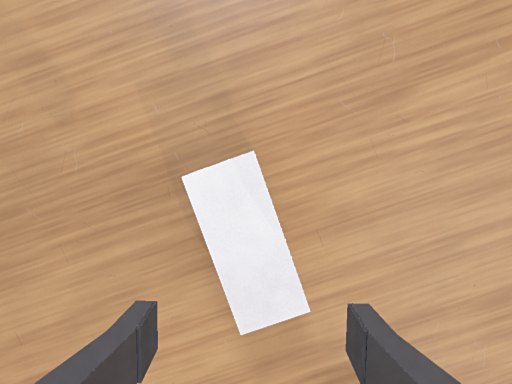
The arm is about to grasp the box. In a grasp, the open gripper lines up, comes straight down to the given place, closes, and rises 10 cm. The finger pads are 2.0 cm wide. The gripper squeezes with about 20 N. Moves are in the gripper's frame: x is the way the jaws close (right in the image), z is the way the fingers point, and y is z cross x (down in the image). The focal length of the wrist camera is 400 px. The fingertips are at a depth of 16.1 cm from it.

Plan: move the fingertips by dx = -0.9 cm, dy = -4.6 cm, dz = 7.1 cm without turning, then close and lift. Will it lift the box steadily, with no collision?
Yes

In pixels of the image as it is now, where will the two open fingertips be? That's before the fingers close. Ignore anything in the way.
(171, 192) and (305, 194)

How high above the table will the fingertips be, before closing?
1.4 cm
